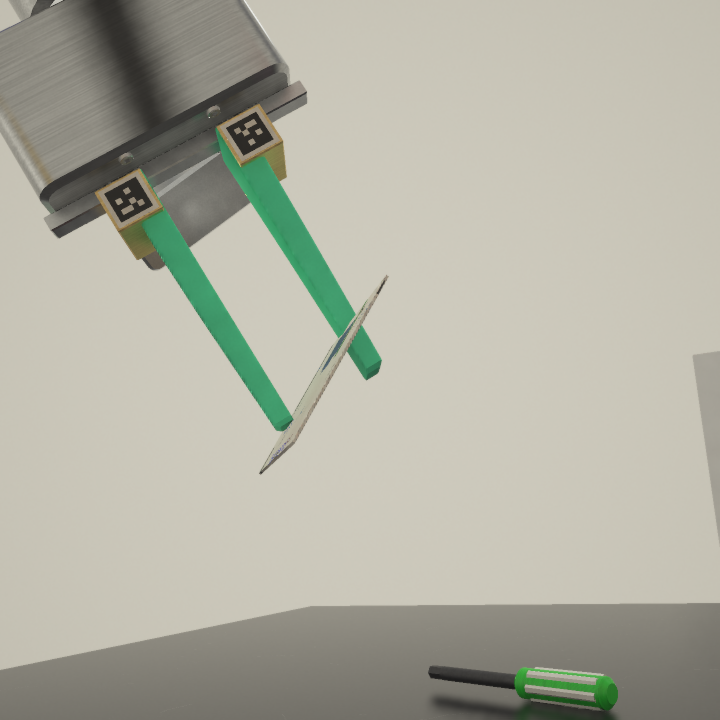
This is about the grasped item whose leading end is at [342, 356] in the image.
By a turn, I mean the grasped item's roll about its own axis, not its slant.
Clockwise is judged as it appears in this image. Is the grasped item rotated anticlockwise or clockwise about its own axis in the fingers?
anticlockwise

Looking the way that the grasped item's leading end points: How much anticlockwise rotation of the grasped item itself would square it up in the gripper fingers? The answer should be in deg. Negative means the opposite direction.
29
